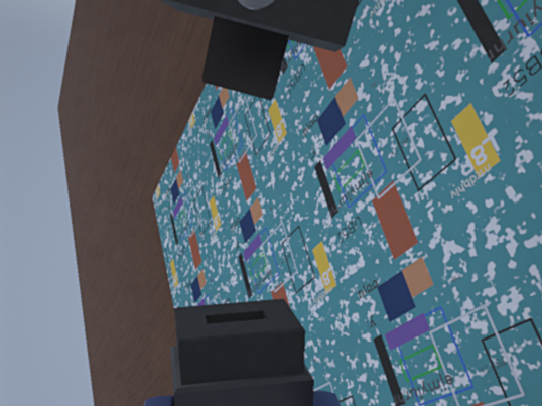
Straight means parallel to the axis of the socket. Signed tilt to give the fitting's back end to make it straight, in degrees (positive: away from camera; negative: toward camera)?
+3°
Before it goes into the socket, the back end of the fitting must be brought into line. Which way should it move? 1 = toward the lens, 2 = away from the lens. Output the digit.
2
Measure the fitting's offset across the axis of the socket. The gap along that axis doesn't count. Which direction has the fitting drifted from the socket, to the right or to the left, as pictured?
It has drifted to the right.
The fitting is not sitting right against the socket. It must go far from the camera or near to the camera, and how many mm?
Far from the camera, by 11.7 mm.
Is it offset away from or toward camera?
Toward
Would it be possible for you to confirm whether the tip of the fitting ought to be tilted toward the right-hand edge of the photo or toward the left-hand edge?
It ought to be tilted toward the right-hand edge.
